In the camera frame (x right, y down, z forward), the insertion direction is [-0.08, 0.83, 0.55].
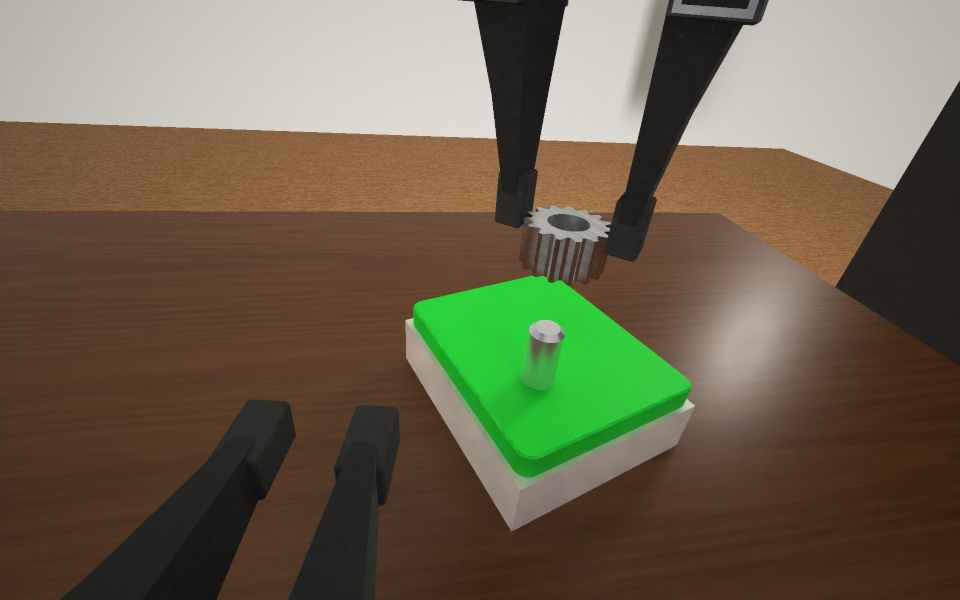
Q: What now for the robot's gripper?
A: It's lined up and straight, so push it straight on.
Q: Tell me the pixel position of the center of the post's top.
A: (547, 327)
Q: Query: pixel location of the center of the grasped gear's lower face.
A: (560, 263)
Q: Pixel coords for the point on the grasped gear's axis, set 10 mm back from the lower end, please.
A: (566, 236)
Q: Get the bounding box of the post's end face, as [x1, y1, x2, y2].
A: [535, 319, 560, 335]
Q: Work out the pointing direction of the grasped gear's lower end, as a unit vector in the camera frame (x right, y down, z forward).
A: [-0.08, 0.83, 0.55]
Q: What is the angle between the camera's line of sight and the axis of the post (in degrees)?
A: 55°
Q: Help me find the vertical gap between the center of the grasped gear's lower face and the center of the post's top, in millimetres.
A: 27.0 mm
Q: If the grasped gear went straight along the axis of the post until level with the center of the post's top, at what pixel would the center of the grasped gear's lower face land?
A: (547, 327)
